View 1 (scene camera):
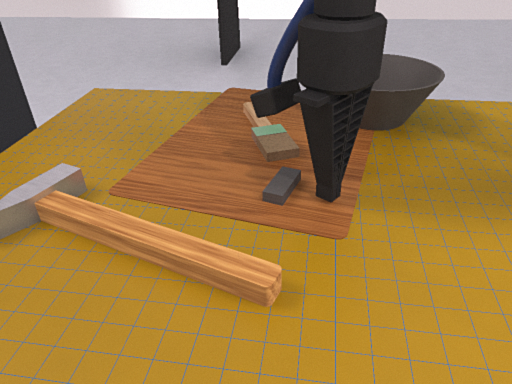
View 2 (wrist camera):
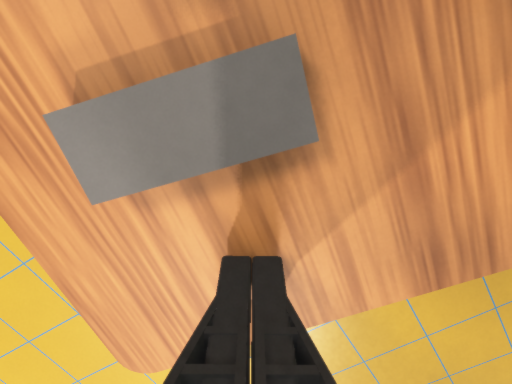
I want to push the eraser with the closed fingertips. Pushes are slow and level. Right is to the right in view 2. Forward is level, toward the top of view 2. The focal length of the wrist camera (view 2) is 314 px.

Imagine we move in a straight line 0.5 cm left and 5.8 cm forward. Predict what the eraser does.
It slides, and turns counterclockwise by about 45° (seen from above).
